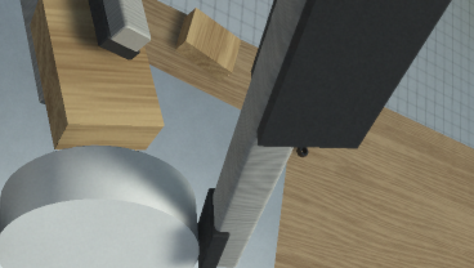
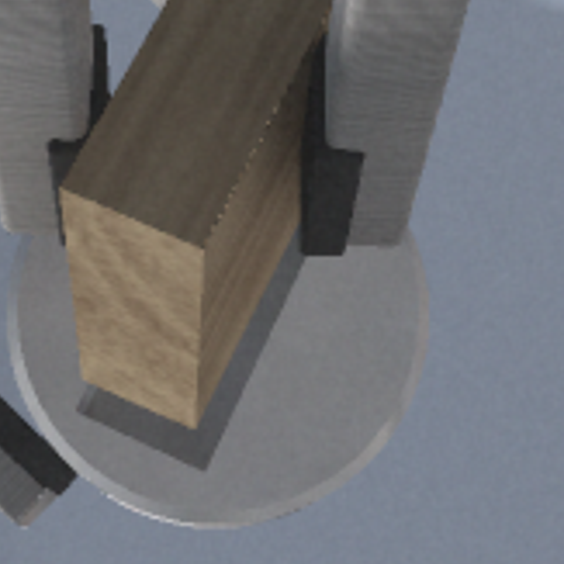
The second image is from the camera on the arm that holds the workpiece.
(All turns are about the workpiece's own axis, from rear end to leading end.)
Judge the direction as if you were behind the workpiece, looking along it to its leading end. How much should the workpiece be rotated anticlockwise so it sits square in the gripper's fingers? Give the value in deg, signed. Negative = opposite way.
23
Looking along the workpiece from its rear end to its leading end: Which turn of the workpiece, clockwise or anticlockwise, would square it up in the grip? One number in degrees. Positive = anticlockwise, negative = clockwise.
23
